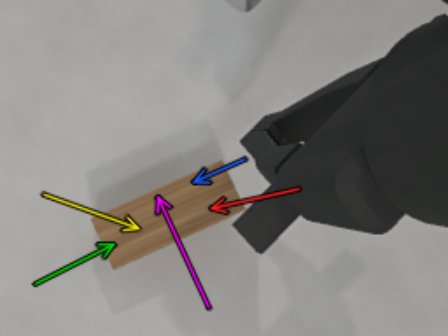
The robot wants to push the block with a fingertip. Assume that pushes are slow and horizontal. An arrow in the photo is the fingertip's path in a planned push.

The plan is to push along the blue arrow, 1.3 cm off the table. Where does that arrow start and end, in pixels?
From (245, 159) to (194, 181)

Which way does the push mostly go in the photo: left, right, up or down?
left

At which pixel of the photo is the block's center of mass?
(165, 217)

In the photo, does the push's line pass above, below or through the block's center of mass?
Above it

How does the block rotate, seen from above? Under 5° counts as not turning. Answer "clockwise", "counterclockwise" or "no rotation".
counterclockwise
